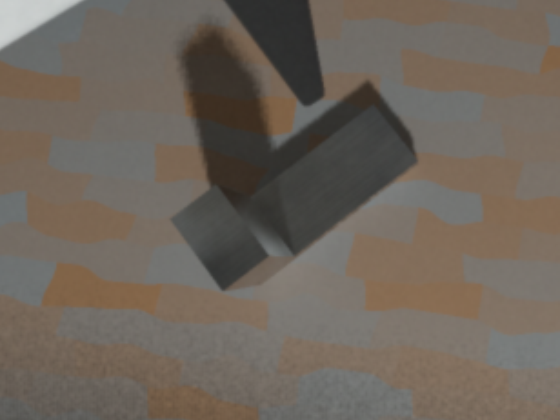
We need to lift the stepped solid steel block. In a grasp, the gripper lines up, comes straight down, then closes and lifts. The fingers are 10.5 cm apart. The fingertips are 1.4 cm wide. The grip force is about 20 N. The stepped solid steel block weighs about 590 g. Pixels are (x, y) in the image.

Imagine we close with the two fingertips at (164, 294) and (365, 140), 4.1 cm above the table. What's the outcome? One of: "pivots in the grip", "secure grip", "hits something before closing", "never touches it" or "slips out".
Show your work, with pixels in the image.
Way in: clear.
The fingers overlap it by 2.1 cm from their tips.
Width at the pads: 2.1 cm
Once gripped, the pads press on it head-on.
Weight: about 590 g
Center of mass: (278, 216), 1.7 cm horizontally from the middle of where it's gripped
The pads can hold that.
Answer: secure grip
